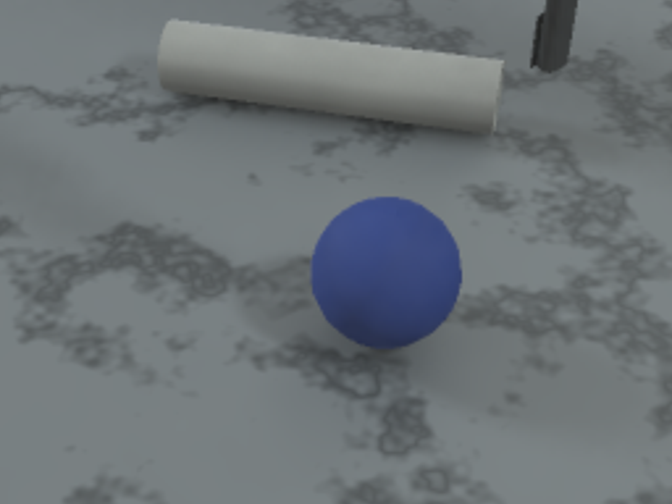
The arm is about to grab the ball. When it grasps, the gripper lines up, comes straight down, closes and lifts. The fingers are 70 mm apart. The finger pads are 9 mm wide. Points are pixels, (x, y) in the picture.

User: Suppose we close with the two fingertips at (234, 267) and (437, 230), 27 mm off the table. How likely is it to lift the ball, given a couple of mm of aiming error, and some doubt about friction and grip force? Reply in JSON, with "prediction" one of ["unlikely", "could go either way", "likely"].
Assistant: {"prediction": "could go either way"}
